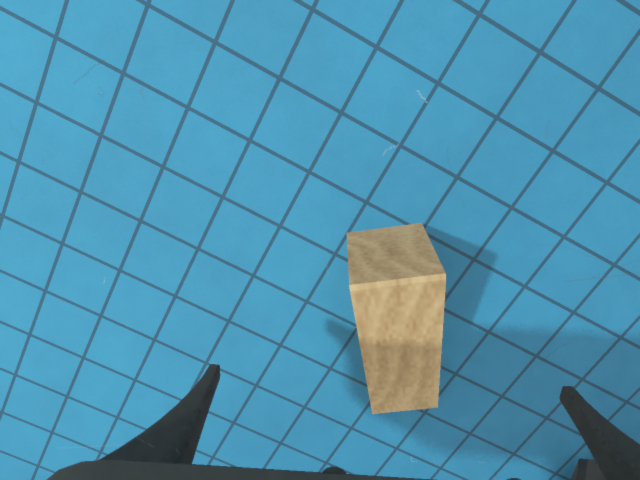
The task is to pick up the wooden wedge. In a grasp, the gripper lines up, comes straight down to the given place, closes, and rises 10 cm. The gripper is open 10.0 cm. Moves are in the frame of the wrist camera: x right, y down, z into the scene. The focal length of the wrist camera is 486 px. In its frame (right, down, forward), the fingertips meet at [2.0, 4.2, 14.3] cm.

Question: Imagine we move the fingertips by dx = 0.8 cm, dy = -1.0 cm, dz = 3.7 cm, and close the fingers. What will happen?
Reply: It's held firmly, and lifts cleanly.

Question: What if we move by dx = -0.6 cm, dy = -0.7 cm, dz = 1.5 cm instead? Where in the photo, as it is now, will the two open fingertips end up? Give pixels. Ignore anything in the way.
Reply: [210, 338] and [517, 357]

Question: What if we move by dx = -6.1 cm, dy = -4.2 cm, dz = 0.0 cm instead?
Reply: [14, 227] and [353, 247]
